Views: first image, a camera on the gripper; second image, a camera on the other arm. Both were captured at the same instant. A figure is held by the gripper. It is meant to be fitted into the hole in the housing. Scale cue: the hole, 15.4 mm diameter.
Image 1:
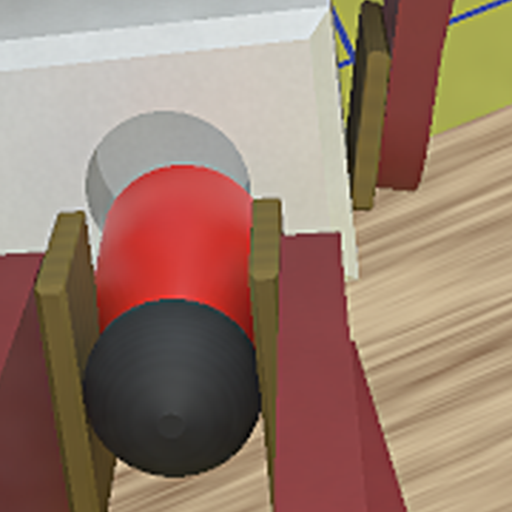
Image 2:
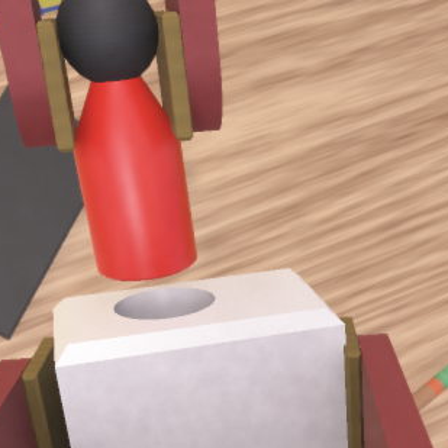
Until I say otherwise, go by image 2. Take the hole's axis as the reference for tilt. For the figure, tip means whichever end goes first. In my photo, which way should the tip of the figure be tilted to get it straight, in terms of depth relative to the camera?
Toward the camera
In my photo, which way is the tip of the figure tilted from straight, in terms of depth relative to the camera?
Away from the camera
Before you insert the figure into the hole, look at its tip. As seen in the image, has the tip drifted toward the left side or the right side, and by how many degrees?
The right side, 2 degrees
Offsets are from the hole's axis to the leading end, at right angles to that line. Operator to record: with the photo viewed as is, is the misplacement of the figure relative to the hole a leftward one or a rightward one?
Leftward
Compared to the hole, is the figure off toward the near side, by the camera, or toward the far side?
Toward the far side, 3 mm.
